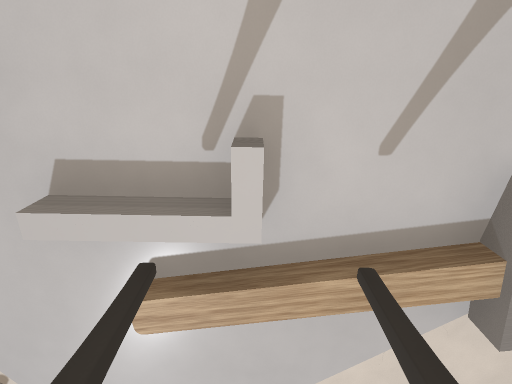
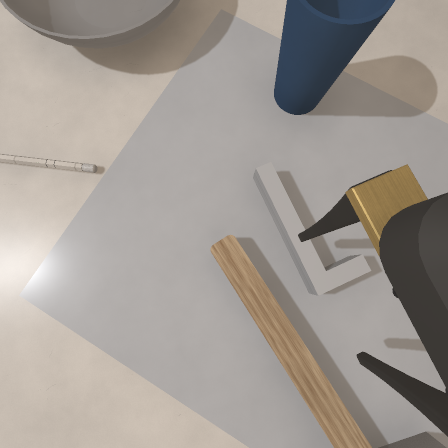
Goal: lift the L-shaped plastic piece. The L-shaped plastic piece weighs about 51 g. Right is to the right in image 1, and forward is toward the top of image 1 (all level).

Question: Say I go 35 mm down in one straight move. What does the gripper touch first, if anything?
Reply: The L-shaped plastic piece
